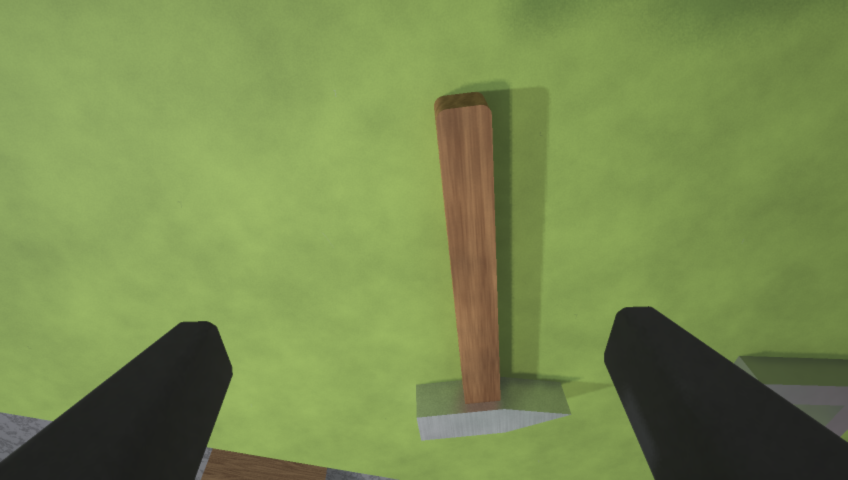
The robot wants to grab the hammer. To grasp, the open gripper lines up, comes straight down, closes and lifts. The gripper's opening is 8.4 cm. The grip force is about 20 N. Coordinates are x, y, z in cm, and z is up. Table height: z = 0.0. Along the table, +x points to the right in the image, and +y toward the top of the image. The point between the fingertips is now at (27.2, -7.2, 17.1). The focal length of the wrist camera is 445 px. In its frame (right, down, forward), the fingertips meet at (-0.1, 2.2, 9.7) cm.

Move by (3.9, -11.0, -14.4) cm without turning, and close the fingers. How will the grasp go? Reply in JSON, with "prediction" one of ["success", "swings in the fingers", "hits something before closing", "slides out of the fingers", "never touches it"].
{"prediction": "never touches it"}

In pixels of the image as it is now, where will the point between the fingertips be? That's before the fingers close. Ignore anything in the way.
(477, 292)

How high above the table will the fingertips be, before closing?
2.7 cm

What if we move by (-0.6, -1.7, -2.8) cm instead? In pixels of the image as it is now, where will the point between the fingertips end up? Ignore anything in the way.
(396, 310)

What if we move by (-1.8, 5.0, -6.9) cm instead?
(349, 38)

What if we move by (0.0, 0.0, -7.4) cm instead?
(414, 186)

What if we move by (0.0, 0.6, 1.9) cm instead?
(421, 400)

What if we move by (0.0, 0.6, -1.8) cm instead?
(417, 269)

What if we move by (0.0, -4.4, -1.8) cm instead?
(418, 399)

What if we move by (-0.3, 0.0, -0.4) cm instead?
(407, 327)
